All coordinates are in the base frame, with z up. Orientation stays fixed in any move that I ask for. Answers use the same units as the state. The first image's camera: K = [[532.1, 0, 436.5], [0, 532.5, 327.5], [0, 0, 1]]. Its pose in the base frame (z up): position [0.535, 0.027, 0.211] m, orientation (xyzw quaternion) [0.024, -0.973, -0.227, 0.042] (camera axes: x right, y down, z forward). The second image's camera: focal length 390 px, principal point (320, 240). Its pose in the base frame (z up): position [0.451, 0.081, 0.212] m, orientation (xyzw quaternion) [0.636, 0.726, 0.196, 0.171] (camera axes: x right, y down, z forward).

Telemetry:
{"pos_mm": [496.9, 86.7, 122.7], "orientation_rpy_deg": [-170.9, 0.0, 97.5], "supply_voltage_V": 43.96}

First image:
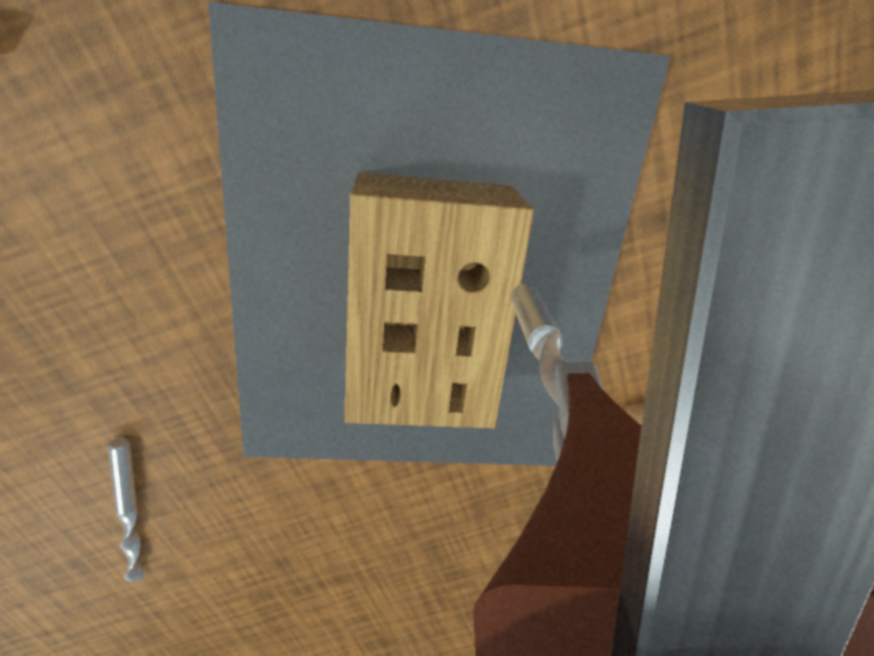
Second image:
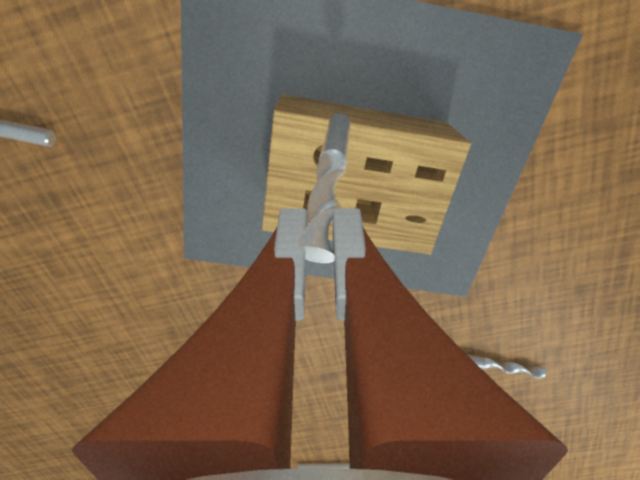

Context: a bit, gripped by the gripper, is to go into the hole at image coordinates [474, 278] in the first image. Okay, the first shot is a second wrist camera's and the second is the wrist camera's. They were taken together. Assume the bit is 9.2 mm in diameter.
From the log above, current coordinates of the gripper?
[496.9, 86.7, 122.7]
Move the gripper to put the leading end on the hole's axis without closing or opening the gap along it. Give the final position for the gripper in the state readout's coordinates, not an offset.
[513.5, 83.1, 122.7]
